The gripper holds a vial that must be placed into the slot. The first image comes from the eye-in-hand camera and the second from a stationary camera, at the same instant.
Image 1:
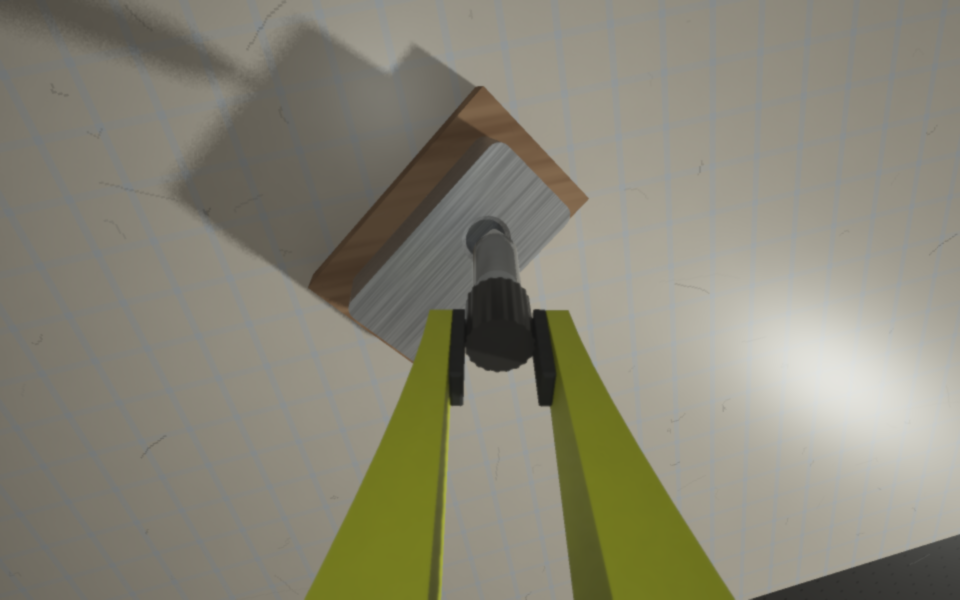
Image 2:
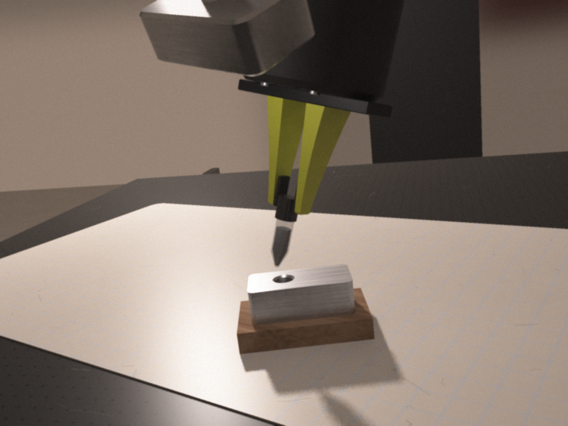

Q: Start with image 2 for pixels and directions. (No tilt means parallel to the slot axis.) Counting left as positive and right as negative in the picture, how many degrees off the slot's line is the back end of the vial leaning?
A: -16.9°
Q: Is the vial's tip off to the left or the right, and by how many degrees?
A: The left, 16.9°
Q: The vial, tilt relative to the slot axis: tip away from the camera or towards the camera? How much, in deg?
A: Towards, 2.6°
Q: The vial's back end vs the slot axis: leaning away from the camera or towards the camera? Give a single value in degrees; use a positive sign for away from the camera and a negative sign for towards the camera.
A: 2.6
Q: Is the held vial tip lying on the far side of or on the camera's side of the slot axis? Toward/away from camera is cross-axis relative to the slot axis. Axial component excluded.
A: Camera's side
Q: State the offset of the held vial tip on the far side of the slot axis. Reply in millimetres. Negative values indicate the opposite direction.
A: -2.5
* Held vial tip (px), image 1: (494, 233)
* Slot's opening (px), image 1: (486, 240)
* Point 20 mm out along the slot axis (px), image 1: (504, 265)
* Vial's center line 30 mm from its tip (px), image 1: (498, 313)
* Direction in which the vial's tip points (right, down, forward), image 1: [0.00, -0.60, 0.80]
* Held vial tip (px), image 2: (276, 266)
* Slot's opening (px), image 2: (283, 278)
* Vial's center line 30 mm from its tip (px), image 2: (286, 213)
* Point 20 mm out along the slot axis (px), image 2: (279, 244)
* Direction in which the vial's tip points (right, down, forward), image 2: [-0.18, 0.96, 0.19]
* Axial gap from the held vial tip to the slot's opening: 8.4 mm
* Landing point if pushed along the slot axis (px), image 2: (278, 281)
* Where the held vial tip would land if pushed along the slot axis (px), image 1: (487, 225)
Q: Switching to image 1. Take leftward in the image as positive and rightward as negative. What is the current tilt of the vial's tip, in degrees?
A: -9.4°
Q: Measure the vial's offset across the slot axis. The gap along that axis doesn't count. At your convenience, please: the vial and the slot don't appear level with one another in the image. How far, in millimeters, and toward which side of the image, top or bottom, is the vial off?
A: Toward the top, 3.9 mm
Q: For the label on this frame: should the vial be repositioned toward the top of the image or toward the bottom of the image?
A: Bottom
